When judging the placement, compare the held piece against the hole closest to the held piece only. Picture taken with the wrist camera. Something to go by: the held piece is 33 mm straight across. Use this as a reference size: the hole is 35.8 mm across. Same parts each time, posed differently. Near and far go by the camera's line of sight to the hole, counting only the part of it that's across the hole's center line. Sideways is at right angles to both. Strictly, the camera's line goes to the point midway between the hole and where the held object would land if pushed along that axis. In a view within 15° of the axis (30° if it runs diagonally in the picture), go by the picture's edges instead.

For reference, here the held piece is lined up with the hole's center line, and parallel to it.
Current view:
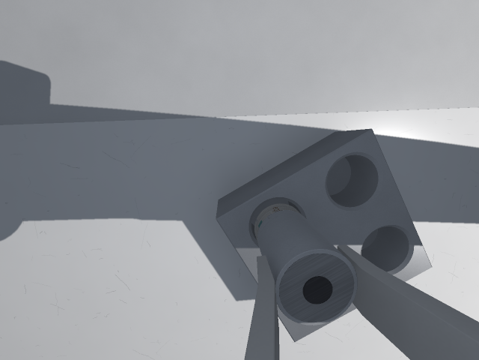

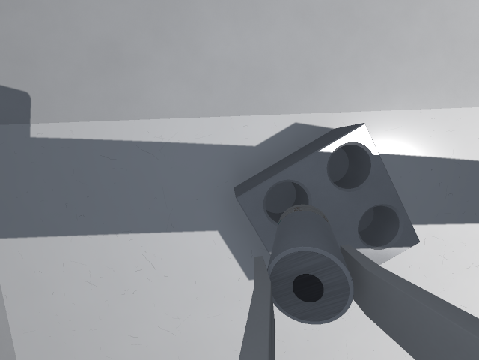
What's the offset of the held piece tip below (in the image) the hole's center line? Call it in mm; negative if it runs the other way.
8.0
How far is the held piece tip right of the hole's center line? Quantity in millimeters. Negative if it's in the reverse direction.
1.3
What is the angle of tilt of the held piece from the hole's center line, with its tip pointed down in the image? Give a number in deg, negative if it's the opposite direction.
-1
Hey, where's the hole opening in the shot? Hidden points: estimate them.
[287, 204]
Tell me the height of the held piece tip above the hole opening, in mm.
33.3 mm

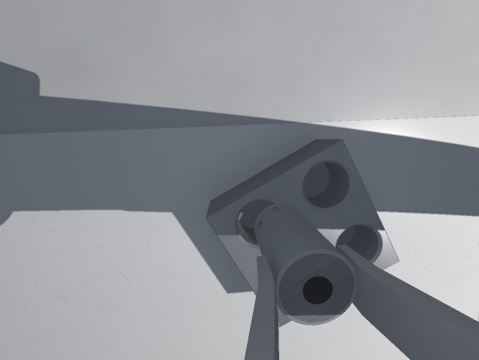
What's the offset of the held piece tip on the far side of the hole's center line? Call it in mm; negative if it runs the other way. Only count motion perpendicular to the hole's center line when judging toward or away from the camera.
-2.0
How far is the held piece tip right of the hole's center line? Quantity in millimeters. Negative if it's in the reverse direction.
10.6
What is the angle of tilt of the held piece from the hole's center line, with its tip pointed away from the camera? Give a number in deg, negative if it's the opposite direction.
0
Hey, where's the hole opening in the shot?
[260, 224]
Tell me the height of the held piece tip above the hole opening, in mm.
21.7 mm
